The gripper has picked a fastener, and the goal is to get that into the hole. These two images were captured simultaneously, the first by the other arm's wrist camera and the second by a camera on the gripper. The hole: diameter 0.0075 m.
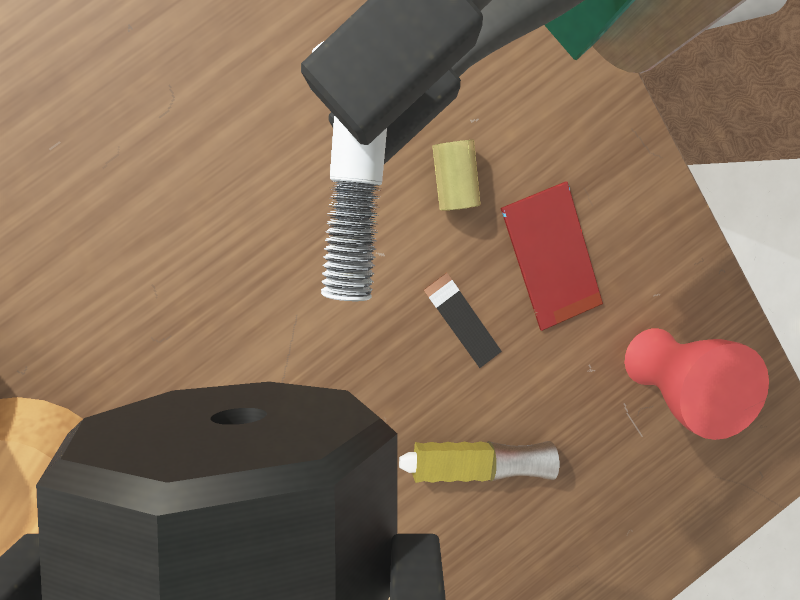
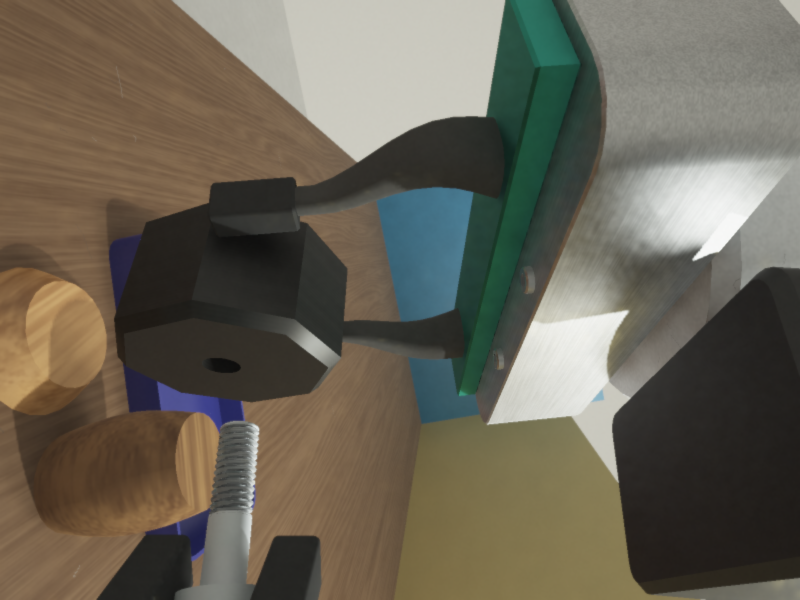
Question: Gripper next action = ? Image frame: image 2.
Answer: Tilt the fastener's tail end 3° to the left and 7° further from the camera, pivoting on its tip. Move the fastener 4.9 mm to the left and 18.7 mm further from the camera. Then push it straight in.
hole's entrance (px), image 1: (239, 415)
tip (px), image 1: (346, 296)
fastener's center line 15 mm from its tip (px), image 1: (357, 163)
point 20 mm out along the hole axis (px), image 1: (235, 270)
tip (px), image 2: (239, 428)
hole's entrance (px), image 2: (221, 365)
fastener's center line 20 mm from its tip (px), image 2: (224, 572)
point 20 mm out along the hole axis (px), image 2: (200, 469)
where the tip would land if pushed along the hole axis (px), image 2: (256, 328)
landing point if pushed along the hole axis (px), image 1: (347, 444)
